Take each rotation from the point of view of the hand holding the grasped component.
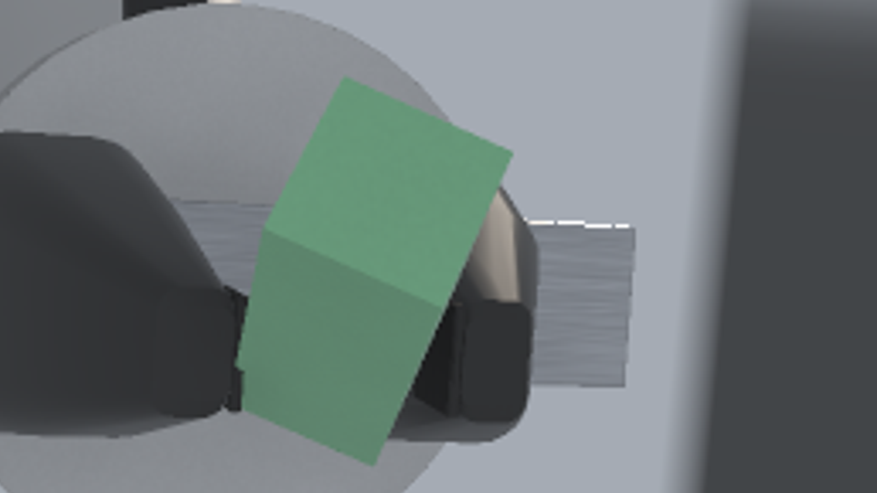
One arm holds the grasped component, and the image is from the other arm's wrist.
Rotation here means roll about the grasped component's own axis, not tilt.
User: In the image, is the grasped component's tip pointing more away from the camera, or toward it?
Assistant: toward
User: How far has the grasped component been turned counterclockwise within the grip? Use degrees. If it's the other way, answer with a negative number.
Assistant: 26
